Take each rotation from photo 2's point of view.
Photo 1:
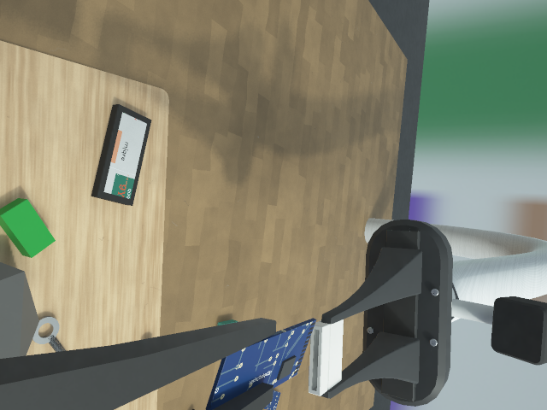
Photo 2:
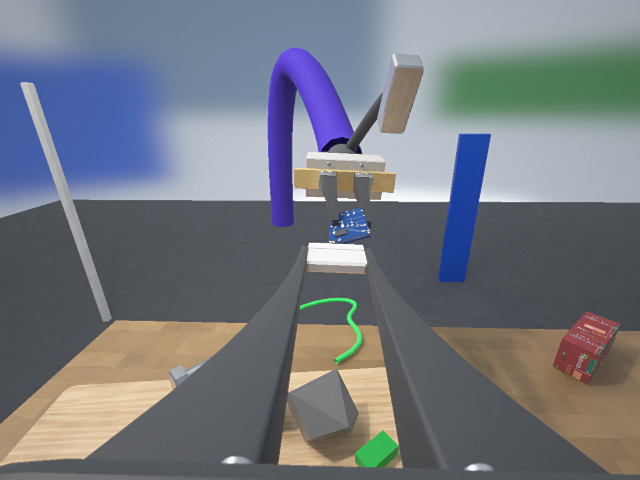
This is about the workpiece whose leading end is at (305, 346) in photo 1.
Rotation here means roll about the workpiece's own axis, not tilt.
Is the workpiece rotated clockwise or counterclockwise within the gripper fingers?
counterclockwise
